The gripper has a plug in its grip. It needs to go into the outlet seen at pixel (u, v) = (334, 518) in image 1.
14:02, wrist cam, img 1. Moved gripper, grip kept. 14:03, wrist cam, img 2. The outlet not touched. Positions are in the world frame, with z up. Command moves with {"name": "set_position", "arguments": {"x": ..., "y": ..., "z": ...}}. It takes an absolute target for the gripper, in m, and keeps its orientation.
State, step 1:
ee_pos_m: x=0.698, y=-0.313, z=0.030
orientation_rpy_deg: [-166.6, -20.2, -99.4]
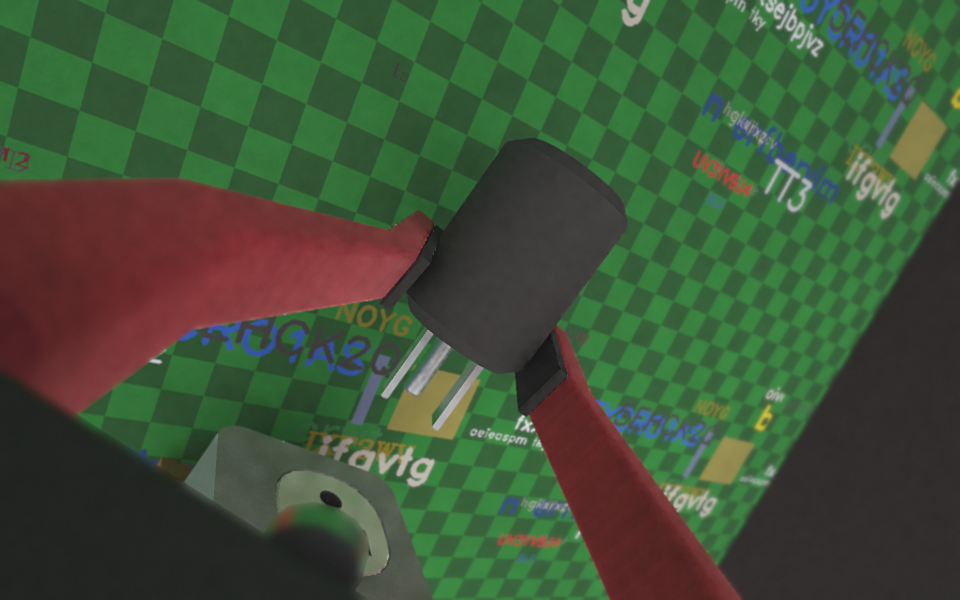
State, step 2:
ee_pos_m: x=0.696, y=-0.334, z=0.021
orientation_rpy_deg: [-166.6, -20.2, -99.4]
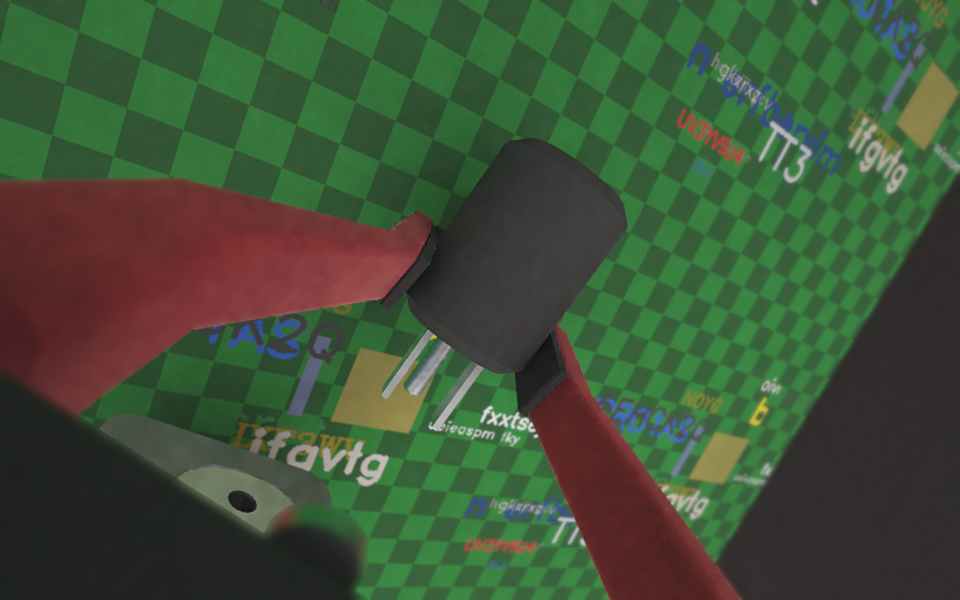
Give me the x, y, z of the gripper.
x=0.696, y=-0.334, z=0.021
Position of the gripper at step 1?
x=0.698, y=-0.313, z=0.030
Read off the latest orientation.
[-166.6, -20.2, -99.4]
